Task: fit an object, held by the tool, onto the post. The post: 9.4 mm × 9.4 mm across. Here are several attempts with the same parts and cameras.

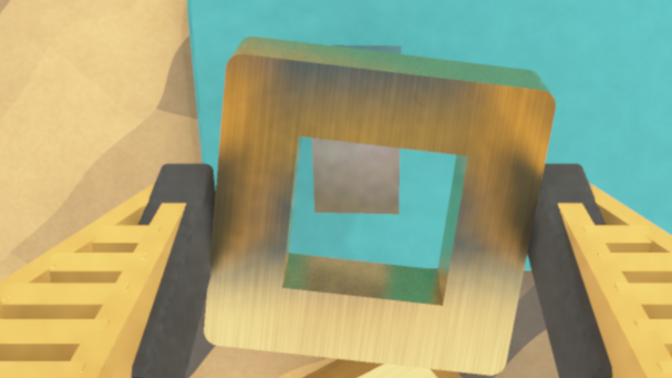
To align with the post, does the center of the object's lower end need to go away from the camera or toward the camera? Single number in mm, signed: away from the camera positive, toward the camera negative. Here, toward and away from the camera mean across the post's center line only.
-0.1

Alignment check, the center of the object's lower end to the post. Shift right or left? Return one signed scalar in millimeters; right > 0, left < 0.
-1.9

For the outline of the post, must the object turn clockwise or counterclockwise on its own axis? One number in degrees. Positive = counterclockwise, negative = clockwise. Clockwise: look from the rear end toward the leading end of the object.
+7

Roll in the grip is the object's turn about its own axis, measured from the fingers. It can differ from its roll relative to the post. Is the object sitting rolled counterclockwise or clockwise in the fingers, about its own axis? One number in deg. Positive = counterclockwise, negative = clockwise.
-7

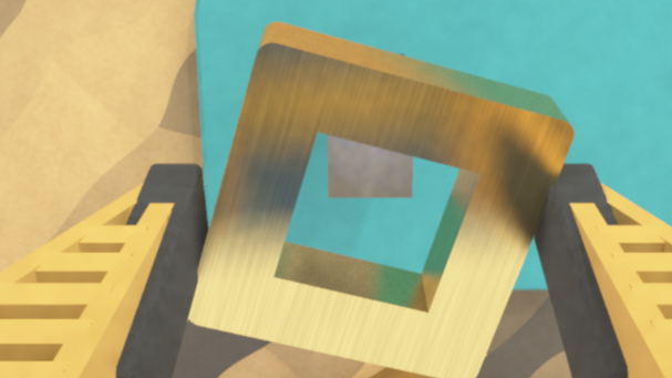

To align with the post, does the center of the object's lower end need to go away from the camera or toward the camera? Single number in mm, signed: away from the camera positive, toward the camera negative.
-2.2

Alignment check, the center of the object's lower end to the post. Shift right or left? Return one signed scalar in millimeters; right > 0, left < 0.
-0.2

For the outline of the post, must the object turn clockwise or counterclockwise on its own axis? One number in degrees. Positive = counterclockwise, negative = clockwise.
+17

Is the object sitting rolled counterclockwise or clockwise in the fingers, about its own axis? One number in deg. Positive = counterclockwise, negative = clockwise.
-17

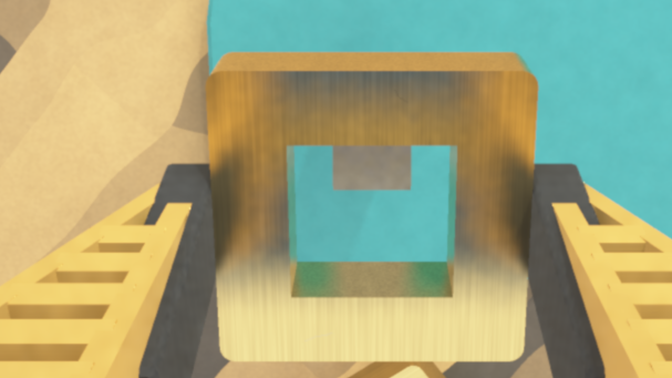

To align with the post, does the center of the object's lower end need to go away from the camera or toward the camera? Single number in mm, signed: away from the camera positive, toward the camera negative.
0.0

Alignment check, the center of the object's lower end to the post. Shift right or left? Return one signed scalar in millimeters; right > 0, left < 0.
0.0

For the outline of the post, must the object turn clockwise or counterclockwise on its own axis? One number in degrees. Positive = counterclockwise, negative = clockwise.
0

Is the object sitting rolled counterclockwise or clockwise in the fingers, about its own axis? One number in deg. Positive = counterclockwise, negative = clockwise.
0

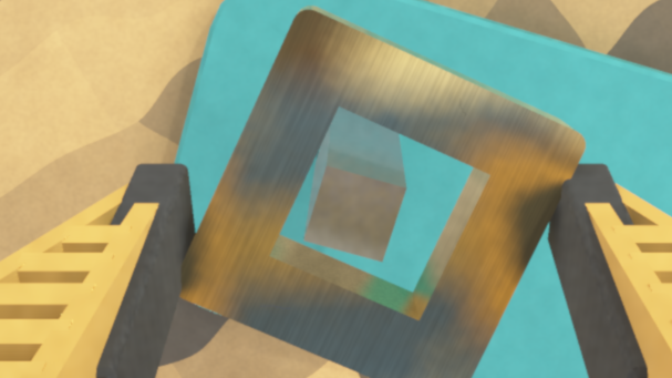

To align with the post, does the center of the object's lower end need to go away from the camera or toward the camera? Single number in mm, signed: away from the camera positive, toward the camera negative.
+4.3

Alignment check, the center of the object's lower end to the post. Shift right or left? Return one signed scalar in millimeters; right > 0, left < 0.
-2.4

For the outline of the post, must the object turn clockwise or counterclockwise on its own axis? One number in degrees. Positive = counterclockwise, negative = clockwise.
+8

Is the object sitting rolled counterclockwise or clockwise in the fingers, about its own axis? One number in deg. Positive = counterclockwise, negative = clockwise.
-25

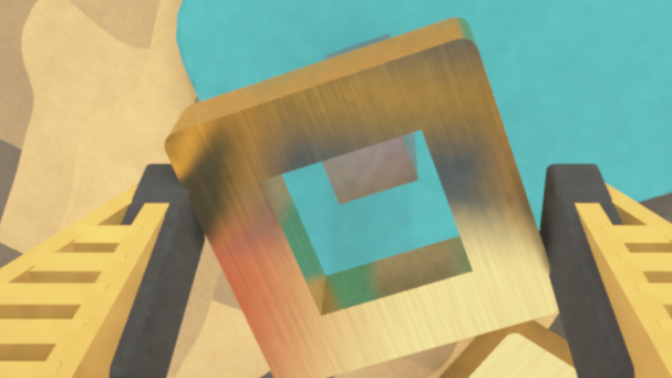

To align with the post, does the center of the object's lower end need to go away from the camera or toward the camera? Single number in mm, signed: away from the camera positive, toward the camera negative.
-2.0

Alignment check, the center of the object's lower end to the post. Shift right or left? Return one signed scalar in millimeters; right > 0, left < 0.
-0.8

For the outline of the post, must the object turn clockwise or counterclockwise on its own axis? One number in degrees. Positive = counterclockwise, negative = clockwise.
0

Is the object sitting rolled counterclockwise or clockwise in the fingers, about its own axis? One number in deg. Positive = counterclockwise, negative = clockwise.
+20

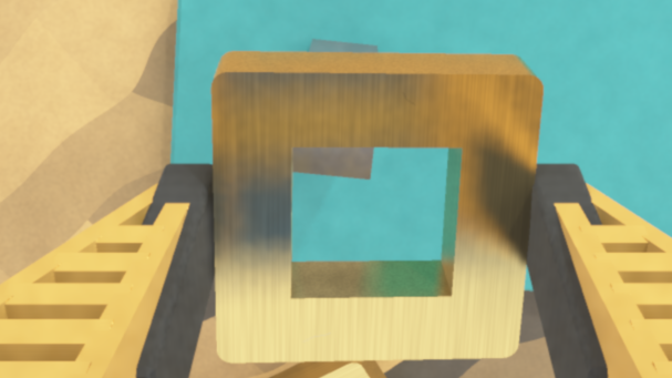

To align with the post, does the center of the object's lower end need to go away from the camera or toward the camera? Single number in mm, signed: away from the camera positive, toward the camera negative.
-2.7

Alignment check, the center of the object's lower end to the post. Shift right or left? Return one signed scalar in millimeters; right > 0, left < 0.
-4.3

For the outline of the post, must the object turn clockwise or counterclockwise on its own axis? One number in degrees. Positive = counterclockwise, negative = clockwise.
-4

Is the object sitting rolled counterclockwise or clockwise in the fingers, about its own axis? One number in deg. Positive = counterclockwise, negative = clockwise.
-2

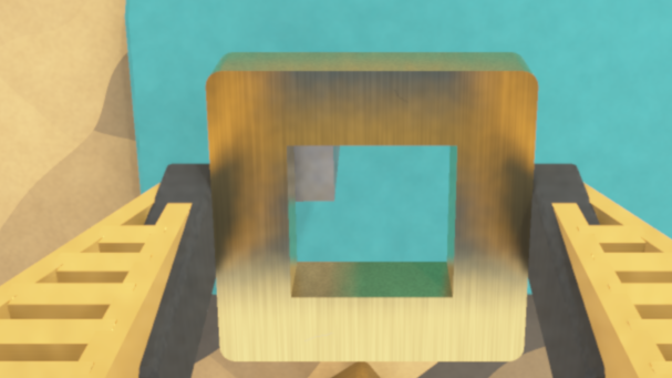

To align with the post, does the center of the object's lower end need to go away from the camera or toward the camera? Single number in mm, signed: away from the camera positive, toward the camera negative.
-2.2

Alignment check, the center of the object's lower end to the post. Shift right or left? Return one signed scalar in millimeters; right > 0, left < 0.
-9.1

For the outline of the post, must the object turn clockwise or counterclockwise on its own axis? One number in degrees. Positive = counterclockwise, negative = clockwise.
0

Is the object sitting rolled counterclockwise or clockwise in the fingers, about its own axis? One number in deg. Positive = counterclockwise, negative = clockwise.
0

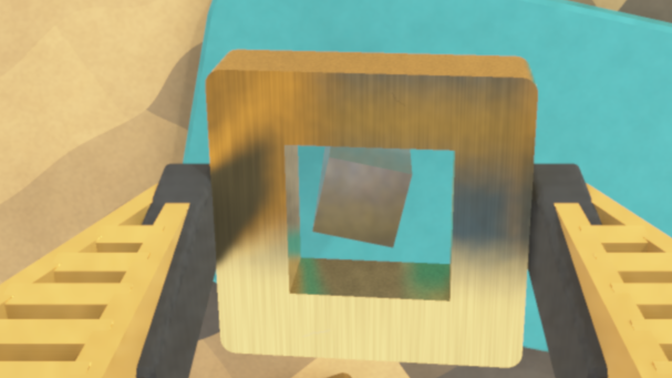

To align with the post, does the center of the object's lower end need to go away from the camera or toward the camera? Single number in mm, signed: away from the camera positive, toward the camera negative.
+3.3

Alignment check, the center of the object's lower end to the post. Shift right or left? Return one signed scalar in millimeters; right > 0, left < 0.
-1.4

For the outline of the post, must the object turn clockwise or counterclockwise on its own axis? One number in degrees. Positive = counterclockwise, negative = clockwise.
-13

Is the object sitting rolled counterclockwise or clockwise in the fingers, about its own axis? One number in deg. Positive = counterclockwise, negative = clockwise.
0
